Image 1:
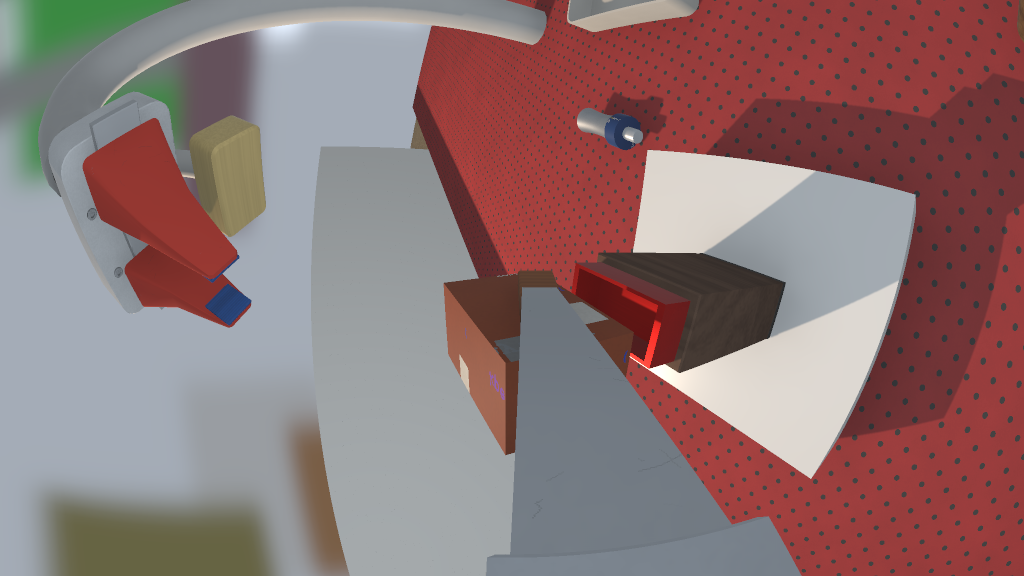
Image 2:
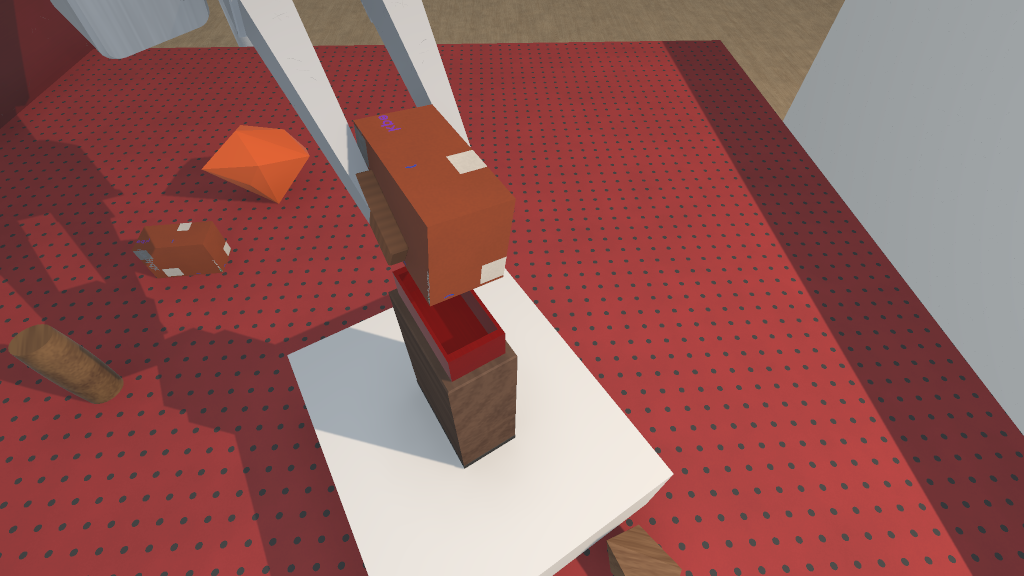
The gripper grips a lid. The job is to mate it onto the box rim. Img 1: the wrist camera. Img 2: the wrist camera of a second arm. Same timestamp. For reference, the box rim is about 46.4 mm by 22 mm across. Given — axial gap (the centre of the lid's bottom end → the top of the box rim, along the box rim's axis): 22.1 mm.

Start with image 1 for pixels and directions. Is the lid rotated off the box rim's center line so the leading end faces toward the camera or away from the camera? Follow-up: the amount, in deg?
Toward, 5 deg

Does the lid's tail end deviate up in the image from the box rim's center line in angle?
No

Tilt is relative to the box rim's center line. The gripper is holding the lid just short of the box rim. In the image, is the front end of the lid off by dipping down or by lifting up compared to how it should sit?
up

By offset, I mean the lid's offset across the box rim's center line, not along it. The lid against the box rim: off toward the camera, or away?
toward the camera

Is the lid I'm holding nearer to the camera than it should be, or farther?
It's nearer than it should be.

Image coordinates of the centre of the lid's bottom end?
[574, 335]

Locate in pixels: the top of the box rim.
[609, 310]

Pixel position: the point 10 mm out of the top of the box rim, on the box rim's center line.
[587, 313]

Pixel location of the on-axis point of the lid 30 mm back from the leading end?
[478, 355]

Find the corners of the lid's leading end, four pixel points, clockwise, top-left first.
[537, 270], [634, 332], [618, 416], [534, 337]

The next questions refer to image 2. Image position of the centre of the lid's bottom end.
[432, 239]

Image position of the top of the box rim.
[445, 300]

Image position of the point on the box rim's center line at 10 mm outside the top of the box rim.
[442, 283]

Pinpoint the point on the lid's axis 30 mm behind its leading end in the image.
[430, 165]

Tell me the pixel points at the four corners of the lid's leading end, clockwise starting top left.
[367, 204], [433, 185], [503, 277], [430, 307]

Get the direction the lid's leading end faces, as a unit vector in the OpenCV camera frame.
[-0.12, 0.63, 0.77]

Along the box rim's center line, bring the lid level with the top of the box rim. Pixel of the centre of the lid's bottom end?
[439, 281]

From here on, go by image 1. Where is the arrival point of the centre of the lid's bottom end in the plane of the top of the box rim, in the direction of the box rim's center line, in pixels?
[626, 326]

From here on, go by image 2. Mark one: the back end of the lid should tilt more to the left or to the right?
left

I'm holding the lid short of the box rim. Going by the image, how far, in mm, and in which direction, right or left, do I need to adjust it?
1.0 mm, right

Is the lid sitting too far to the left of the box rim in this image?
Yes
